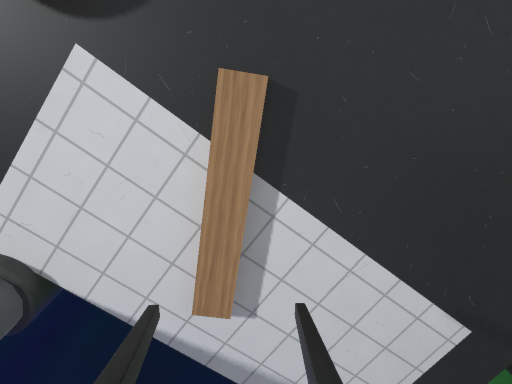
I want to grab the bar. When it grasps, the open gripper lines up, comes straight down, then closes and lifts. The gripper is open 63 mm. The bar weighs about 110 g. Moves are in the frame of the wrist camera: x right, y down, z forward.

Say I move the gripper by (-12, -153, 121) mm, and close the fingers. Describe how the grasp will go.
A finger hits the bar on the way in.

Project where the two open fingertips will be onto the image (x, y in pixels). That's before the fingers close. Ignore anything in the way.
(190, 79) and (262, 79)

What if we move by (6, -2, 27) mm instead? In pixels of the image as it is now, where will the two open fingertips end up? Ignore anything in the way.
(185, 288) and (298, 287)

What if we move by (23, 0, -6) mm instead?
(206, 316) and (347, 314)
